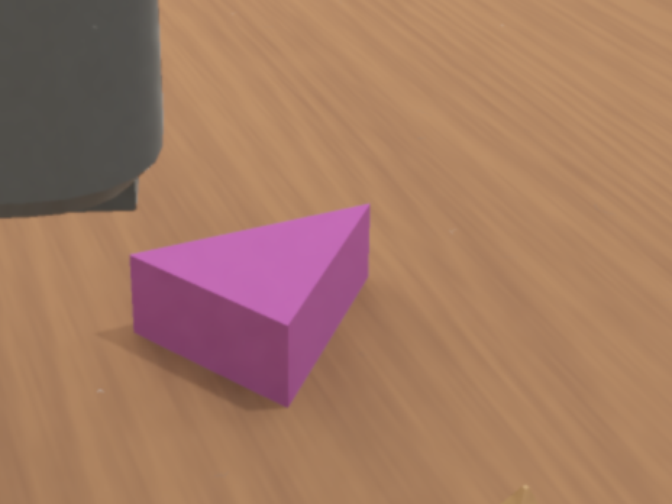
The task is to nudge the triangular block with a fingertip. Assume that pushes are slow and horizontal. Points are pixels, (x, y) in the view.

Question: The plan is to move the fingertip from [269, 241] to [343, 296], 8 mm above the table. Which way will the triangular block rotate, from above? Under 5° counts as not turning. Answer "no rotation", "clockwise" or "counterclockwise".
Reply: clockwise
